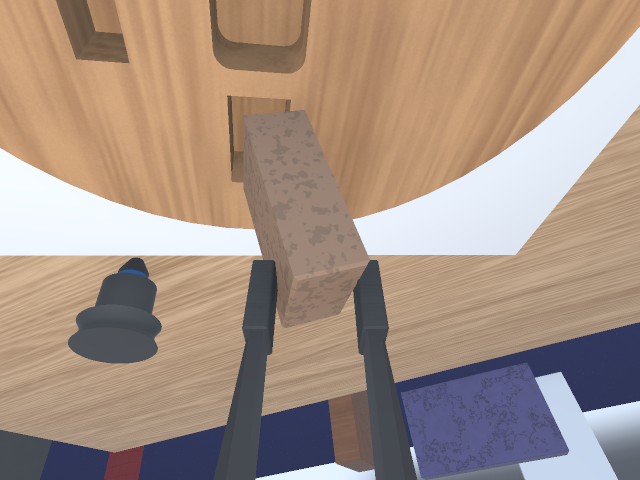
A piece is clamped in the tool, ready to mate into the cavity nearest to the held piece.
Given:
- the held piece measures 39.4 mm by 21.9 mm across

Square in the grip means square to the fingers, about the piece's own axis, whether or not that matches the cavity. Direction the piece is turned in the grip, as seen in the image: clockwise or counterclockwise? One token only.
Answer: clockwise
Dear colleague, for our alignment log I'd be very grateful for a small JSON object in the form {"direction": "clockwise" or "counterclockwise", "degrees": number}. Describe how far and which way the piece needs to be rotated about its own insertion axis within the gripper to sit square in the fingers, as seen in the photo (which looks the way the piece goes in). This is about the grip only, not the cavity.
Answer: {"direction": "counterclockwise", "degrees": 9.1}
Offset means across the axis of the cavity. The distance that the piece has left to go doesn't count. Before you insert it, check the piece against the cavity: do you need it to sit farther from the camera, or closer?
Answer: Farther
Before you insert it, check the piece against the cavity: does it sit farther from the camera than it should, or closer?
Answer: Closer
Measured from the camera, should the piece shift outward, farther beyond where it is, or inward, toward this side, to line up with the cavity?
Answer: Outward
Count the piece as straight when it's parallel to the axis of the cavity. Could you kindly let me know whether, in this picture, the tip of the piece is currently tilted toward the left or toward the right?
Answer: The tip is tilted toward the left.
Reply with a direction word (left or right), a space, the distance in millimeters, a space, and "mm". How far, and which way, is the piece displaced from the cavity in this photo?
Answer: right 5 mm
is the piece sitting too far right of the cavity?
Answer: yes
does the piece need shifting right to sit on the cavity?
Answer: no
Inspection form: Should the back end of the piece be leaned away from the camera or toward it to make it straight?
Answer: The back end should be leaned 9.8° toward the camera.
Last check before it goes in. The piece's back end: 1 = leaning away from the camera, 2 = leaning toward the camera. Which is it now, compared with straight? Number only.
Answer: 1
